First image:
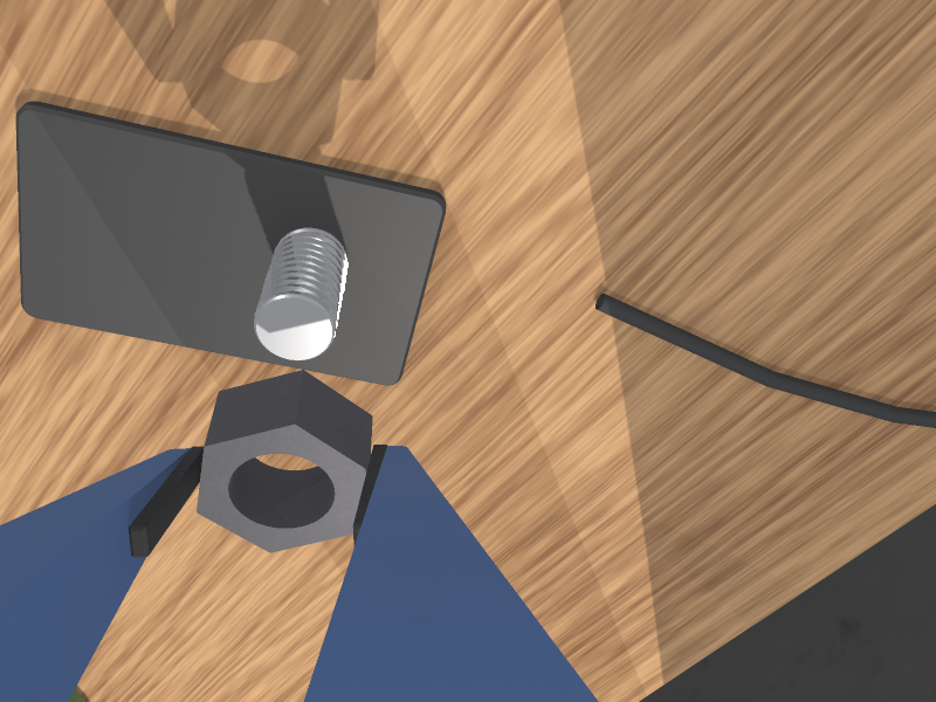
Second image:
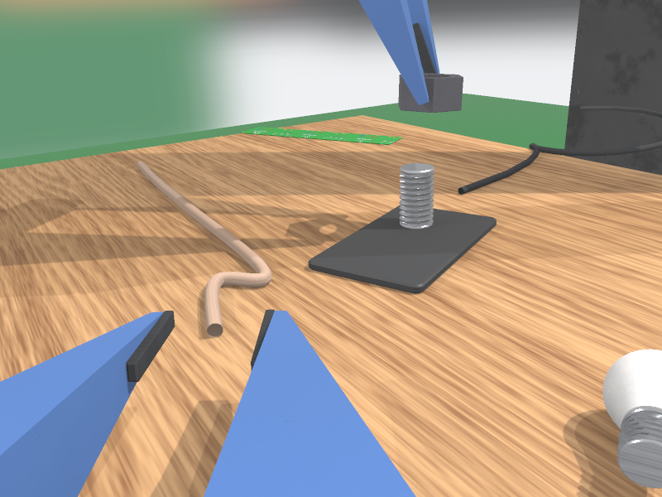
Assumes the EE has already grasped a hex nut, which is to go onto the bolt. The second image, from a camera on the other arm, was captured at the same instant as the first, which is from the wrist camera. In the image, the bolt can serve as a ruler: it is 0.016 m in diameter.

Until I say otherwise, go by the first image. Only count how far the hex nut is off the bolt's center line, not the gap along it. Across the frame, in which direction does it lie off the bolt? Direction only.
right

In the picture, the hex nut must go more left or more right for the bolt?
More left
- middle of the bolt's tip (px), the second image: [416, 167]
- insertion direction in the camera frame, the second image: [0.04, 0.93, 0.37]
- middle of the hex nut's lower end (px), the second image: [428, 108]
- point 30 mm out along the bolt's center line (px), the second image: [417, 98]

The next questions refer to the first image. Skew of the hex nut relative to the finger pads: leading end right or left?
left
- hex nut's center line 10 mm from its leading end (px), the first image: [284, 476]
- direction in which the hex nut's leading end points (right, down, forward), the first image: [-0.04, -0.60, 0.80]
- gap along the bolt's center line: 25.6 mm
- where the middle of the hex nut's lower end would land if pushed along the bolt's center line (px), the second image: [427, 166]

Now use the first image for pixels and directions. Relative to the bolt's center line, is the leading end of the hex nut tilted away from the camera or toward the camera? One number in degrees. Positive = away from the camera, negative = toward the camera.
-1
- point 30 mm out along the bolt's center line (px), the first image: [268, 432]
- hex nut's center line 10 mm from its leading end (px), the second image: [430, 84]
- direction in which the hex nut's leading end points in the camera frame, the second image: [0.01, 0.94, 0.35]
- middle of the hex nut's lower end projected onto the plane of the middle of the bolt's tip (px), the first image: [309, 348]
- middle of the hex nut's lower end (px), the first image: [290, 434]

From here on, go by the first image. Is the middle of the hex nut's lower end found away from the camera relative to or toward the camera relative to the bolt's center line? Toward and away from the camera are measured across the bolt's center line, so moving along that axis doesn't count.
away

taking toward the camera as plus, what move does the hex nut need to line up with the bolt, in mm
+3.4 mm
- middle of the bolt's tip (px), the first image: [294, 329]
